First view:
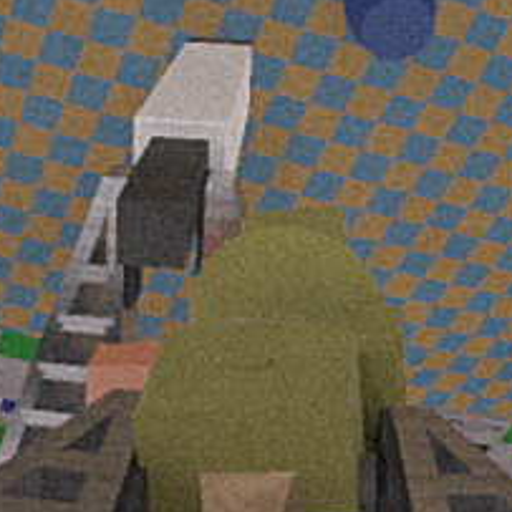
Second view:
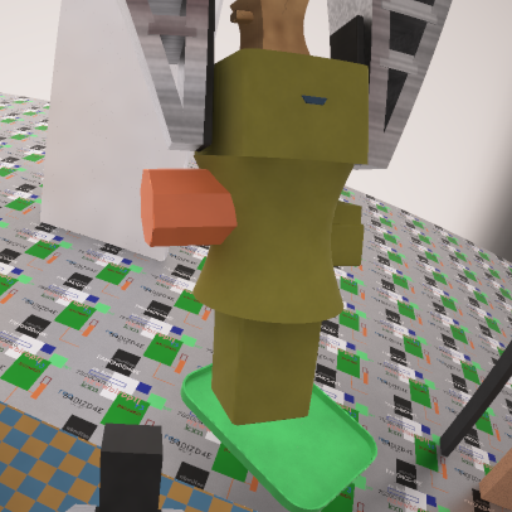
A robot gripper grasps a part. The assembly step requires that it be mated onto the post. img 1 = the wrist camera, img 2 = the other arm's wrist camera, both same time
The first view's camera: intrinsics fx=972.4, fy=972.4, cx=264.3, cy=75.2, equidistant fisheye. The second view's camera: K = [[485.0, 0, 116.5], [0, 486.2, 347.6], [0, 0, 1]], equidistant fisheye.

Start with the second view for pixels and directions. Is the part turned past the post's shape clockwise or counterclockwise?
counterclockwise
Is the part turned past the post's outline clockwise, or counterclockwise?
counterclockwise
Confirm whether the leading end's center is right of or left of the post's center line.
Right
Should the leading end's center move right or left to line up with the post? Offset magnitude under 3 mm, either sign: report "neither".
Left
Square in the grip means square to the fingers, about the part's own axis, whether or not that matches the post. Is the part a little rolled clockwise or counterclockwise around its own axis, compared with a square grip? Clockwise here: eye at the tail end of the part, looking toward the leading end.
Counterclockwise
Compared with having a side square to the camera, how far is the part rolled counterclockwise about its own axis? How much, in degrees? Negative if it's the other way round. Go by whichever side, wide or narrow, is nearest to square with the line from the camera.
+24
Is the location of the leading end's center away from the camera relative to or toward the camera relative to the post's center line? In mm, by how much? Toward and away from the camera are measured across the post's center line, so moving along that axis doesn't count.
5.4 mm away
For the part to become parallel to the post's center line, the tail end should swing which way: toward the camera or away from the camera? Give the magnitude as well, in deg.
5° away
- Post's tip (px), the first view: [150, 235]
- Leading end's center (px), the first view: [299, 254]
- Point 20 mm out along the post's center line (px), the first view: [131, 280]
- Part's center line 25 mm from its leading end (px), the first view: [287, 332]
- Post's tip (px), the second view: [132, 437]
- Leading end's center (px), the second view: [258, 401]
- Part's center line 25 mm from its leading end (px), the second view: [268, 285]
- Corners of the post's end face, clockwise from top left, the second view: [105, 422], [161, 425], [163, 454], [100, 451]
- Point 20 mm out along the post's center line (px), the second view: [137, 347]
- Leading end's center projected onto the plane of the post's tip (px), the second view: [252, 438]
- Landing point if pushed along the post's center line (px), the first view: [300, 235]
